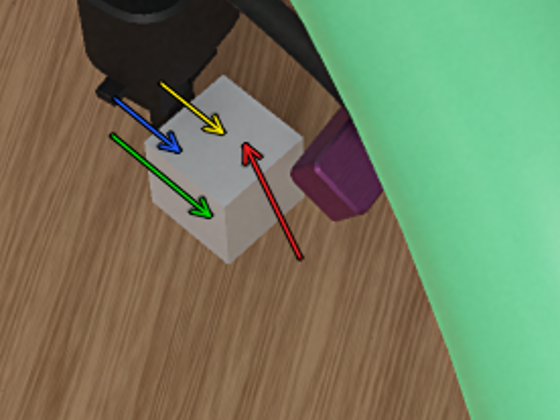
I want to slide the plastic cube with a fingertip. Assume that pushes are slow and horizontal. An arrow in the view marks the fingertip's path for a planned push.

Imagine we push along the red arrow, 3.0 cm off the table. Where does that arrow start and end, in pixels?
From (300, 257) to (245, 145)

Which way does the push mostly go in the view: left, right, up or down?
up

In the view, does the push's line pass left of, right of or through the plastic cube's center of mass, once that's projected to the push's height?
Right of it

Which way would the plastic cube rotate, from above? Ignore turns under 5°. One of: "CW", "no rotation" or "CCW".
CCW
